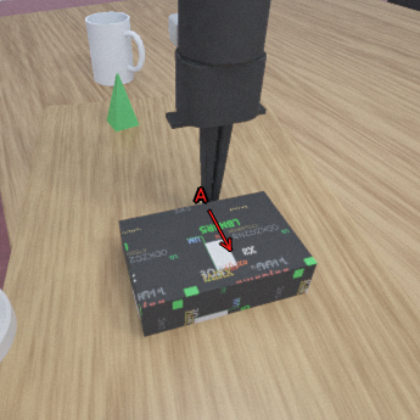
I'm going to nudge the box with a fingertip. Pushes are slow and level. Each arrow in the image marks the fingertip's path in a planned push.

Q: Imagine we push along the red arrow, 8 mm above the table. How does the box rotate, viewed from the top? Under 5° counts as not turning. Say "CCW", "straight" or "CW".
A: CW
